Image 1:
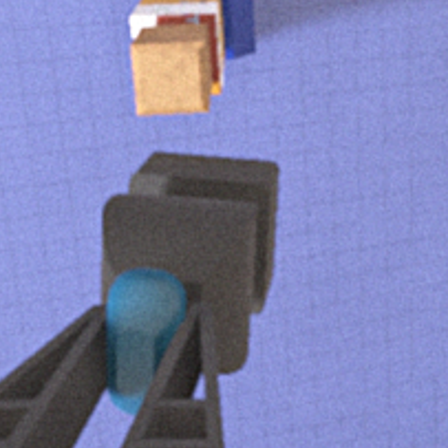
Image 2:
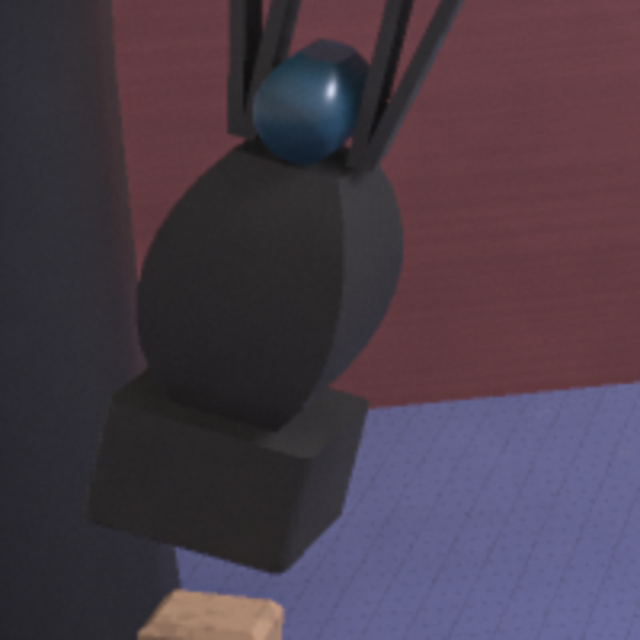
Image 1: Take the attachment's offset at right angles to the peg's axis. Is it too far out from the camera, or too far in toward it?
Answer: Too far out from the camera, 25.2 mm.
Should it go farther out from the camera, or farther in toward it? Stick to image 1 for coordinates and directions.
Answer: Farther in toward the camera, 25.2 mm.
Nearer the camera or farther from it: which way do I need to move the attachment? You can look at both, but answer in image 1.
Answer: Nearer the camera.
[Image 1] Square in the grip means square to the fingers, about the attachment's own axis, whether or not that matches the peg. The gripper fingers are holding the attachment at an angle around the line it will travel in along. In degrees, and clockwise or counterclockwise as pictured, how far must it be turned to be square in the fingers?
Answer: 5.7 degrees, counterclockwise
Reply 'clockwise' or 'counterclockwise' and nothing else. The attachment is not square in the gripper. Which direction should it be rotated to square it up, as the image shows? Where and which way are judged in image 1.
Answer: counterclockwise
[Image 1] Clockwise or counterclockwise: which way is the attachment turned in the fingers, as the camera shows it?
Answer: clockwise
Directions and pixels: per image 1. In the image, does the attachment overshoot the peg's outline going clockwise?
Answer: Yes.
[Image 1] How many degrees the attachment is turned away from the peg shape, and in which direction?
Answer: 6.0° clockwise
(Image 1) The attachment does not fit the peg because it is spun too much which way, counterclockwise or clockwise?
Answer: clockwise
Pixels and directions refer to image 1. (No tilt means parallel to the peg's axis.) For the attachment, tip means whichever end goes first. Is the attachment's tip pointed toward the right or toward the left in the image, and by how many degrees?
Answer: Toward the right, 8.4°
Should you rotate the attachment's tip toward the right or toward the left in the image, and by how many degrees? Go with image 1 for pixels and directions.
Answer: Toward the left, 8.4°
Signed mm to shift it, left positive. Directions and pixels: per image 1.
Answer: 11.7 mm
